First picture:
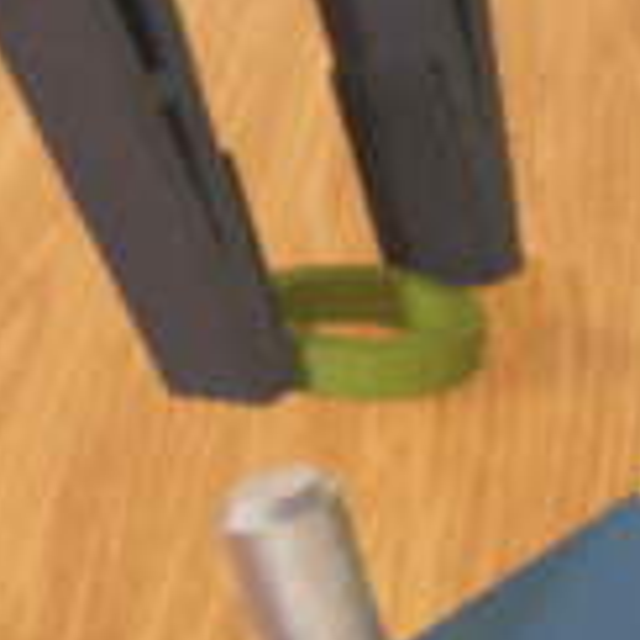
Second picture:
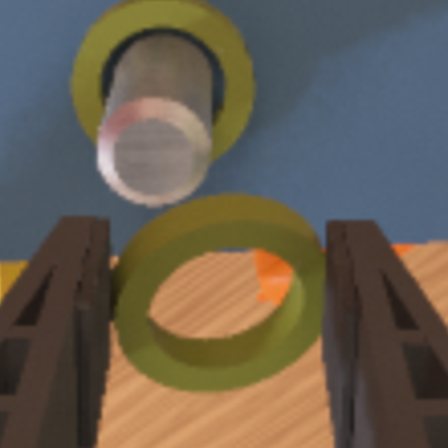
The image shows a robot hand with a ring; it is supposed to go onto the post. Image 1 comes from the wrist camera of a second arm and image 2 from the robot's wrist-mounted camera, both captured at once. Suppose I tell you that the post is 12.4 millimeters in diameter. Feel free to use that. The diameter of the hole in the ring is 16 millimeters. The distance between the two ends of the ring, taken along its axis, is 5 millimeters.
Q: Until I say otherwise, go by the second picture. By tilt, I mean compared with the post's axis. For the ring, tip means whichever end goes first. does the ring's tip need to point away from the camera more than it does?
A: yes

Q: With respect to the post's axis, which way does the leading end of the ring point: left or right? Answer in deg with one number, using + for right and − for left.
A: -13

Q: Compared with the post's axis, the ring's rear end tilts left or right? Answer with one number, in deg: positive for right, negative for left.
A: 13

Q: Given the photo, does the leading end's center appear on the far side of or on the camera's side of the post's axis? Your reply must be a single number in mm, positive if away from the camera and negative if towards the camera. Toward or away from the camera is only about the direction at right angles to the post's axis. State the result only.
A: 9.2

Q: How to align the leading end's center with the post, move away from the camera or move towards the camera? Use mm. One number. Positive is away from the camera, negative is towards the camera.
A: -9.2

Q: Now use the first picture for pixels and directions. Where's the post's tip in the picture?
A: (271, 485)

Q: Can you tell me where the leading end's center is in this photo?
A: (358, 354)

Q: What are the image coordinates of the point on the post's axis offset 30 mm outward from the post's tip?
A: (172, 177)

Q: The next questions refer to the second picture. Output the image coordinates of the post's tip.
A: (153, 157)

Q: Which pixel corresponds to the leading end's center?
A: (217, 281)

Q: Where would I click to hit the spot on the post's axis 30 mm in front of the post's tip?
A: (136, 269)

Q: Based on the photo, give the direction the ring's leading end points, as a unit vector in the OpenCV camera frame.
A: [-0.23, -0.59, 0.77]

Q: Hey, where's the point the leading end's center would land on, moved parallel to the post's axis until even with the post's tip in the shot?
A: (218, 241)

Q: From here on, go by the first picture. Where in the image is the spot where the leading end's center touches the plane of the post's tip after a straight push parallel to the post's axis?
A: (391, 463)

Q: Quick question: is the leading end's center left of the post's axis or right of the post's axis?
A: right

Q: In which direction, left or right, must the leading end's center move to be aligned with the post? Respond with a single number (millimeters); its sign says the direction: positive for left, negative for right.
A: 11.3
